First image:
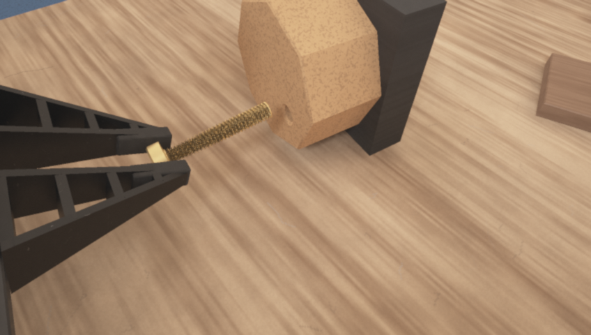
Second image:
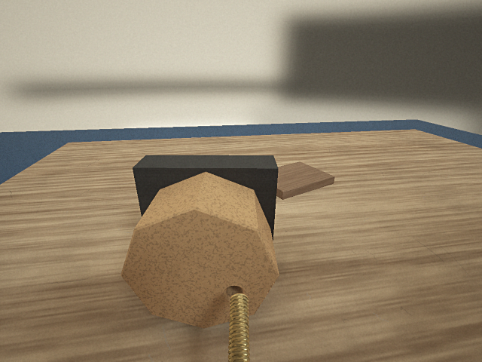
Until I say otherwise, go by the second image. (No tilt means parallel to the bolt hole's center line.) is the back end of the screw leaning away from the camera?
yes
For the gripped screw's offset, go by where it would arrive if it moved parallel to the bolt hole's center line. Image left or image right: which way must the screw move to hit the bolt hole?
Image left
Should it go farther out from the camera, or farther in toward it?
Farther out from the camera, 10.0 mm.
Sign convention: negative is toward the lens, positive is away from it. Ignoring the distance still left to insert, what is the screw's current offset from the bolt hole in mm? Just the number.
-10.0
